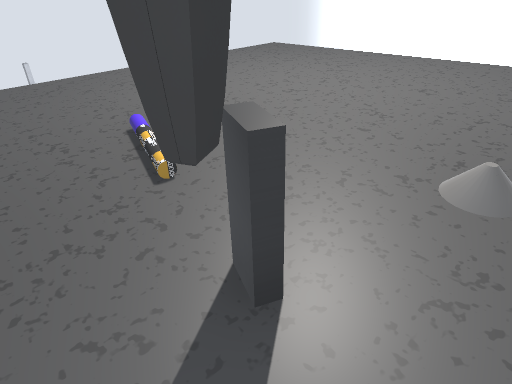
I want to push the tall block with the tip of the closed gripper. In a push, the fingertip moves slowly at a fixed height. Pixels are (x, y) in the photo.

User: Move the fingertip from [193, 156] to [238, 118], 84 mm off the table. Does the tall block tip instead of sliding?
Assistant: Yes
